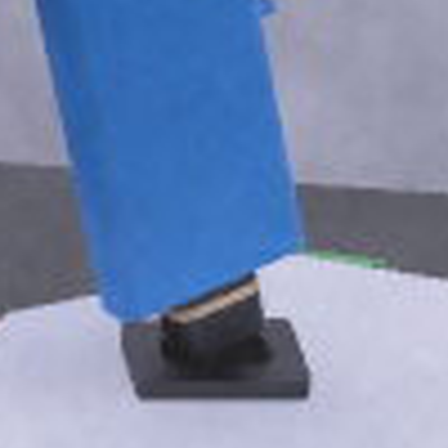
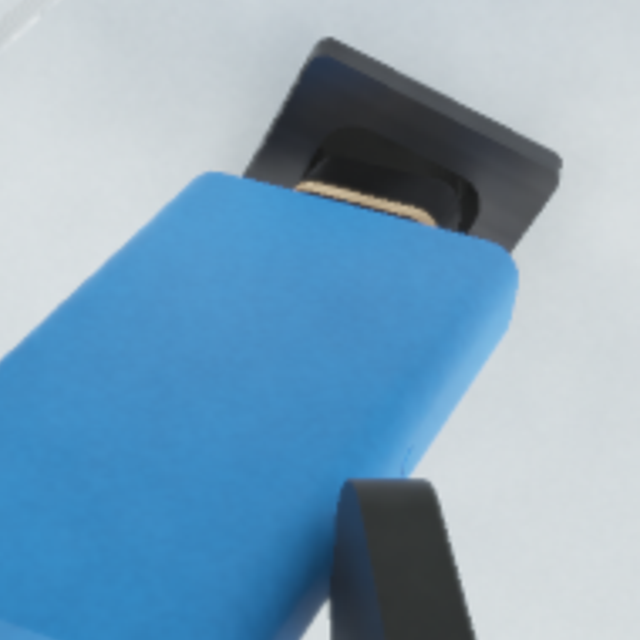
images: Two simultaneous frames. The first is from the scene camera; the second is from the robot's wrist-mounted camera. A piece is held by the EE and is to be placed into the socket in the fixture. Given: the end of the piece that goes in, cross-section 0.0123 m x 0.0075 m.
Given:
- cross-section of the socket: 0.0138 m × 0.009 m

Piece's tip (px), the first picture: (216, 338)
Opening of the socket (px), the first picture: (215, 349)
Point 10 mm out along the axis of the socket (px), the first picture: (221, 277)
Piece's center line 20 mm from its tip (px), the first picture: (187, 195)
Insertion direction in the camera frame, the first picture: [-0.09, 0.87, 0.49]
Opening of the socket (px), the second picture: (388, 197)
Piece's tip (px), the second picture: (385, 210)
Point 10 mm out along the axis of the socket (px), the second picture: (371, 267)
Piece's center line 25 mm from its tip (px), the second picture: (262, 353)
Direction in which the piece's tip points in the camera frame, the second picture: [0.46, -0.56, 0.69]
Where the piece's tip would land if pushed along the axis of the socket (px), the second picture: (387, 198)
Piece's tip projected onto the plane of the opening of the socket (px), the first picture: (215, 350)

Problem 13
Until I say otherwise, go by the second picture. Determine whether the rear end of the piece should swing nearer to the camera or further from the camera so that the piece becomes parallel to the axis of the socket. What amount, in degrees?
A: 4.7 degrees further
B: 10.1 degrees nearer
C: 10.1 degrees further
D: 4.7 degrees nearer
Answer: A

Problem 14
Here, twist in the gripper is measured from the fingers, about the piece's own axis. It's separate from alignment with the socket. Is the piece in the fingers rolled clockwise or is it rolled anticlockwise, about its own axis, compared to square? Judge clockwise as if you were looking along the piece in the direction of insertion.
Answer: Clockwise

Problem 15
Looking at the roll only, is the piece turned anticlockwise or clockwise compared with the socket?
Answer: Anticlockwise

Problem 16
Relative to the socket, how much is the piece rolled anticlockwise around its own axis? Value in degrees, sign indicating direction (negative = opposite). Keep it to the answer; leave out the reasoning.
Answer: +21.6

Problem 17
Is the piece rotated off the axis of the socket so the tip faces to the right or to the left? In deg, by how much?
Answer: 13.5 degrees right

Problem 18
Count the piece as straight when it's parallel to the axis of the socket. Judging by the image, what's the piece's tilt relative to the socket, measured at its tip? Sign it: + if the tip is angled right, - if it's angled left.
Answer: 13.5°
